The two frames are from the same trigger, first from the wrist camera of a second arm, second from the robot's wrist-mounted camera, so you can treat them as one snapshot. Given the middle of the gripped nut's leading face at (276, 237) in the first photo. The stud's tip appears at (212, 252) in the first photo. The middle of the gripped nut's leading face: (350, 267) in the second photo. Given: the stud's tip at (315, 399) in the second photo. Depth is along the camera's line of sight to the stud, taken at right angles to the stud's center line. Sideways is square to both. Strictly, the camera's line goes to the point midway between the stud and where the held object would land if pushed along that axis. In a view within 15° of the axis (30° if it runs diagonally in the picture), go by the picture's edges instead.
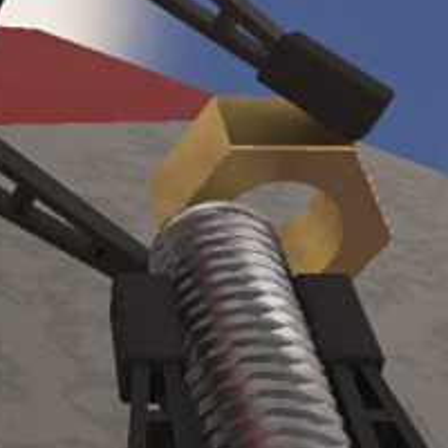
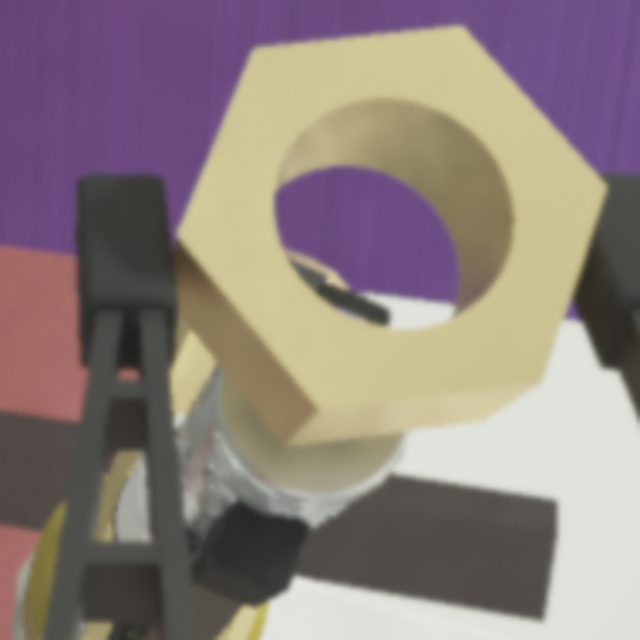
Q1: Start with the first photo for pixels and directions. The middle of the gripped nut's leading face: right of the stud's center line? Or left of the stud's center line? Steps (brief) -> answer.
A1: Leading end at (276, 237), stud at (212, 252)
Gap along the axis ≈ 7.0 mm
Pushed straight on, it lands at (285, 263)
Its miss has a component of 66.4 px right
Scale that way ≈ 6.78 px/mm
Offset = 66.4 / 6.78 = 9.8 mm
So: right
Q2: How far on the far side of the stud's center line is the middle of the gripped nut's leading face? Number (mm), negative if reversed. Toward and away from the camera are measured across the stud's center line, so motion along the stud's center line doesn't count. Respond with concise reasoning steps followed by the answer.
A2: The first photo: leading end at (276, 237), stud at (212, 252)
The second photo: leading end at (350, 267), stud at (315, 399)
Let g be the gap along the axis, d the offset away from the first photo's camera, and s the offset to the right in the first photo
s ≈ 9.8 mm
In the first photo it looks -0.3 mm out along the axis: 0.58 g - 0.81 d + 0.04 s = -0.3
In the second photo it looks -5.9 mm across the axis (right is positive): -1.0 d = -5.9
Solving: g = 7.0 mm, d = 5.9 mm
So: +5.9
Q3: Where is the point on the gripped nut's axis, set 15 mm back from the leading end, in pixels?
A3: (259, 188)
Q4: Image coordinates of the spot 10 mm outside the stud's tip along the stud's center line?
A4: (203, 216)
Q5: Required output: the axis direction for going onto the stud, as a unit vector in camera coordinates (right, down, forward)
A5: [0.00, 0.60, -0.80]
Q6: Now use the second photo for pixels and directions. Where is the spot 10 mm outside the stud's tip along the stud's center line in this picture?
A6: (336, 376)
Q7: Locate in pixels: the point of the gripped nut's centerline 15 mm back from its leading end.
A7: (388, 217)
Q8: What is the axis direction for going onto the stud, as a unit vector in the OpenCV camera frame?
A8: [-0.02, 0.31, 0.95]
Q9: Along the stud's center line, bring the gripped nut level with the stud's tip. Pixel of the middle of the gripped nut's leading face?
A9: (335, 287)
